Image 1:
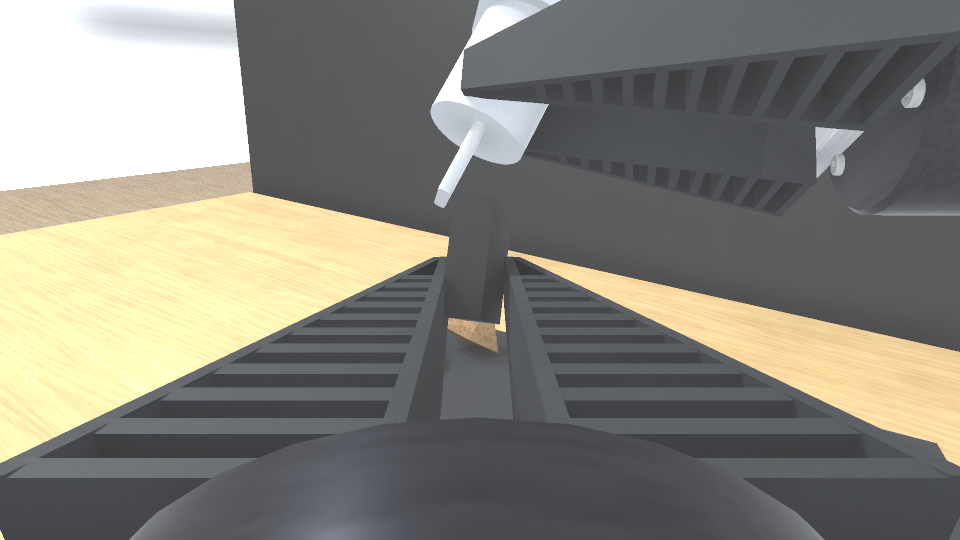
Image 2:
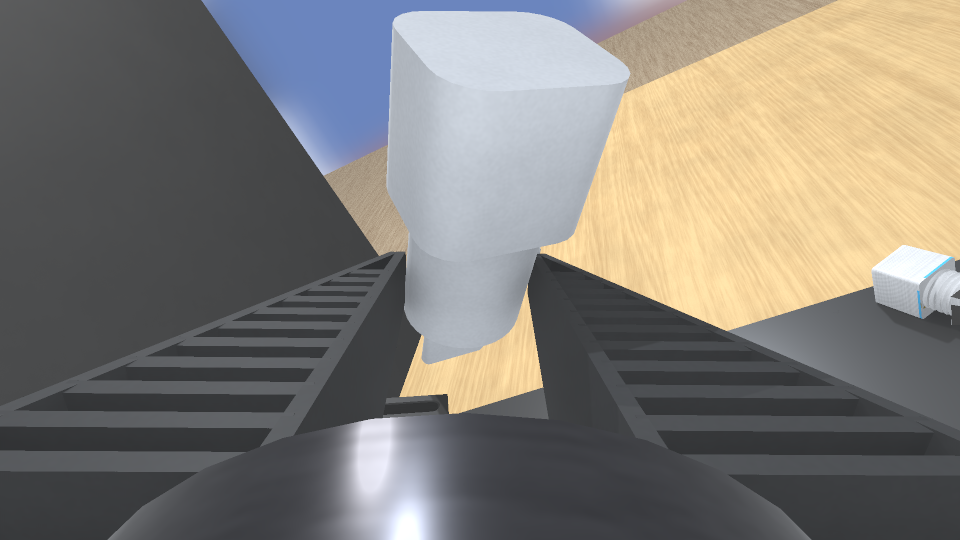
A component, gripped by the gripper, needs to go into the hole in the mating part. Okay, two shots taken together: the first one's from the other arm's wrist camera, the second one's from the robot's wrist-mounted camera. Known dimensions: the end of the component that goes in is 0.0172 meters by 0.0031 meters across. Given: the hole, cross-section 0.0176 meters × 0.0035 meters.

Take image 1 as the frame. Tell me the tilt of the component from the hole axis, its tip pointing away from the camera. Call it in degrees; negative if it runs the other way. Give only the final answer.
-2
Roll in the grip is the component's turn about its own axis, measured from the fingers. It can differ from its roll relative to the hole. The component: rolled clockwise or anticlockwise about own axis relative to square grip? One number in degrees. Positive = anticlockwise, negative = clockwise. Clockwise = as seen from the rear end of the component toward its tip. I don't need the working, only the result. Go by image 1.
25
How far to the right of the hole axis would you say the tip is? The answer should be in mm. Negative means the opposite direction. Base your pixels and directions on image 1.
-10.3
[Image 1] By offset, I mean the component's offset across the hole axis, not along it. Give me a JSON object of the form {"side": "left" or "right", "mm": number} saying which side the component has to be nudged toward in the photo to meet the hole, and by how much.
{"side": "right", "mm": 10.3}
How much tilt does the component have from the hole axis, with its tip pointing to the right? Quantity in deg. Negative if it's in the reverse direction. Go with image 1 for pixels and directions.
-20
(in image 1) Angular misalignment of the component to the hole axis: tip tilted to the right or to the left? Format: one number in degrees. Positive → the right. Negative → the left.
-20
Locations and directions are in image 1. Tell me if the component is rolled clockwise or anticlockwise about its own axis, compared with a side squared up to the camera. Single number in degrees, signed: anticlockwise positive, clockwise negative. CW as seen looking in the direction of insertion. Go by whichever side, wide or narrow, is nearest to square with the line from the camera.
-2
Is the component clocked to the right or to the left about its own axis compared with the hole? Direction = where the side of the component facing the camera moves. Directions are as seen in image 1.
right
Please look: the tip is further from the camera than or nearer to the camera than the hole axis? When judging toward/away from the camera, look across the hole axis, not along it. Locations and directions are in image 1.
further
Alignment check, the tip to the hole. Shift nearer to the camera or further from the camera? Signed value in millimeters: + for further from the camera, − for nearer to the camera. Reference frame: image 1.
-16.3
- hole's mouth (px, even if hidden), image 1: [485, 208]
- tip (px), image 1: [441, 198]
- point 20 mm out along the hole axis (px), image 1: [496, 118]
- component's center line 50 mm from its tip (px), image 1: [529, 34]
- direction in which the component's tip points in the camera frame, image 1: [-0.45, 0.88, -0.16]
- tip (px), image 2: [452, 352]
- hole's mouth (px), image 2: [401, 407]
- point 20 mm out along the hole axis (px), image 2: [394, 335]
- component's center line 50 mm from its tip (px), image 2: [482, 194]
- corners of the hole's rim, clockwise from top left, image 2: [365, 405], [437, 400], [438, 410], [363, 415]
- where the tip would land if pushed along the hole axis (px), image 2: [453, 368]
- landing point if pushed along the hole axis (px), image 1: [438, 218]
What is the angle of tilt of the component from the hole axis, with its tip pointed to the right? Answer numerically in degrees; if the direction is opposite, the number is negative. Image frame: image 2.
-7
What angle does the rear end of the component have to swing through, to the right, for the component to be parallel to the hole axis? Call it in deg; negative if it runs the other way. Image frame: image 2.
-7
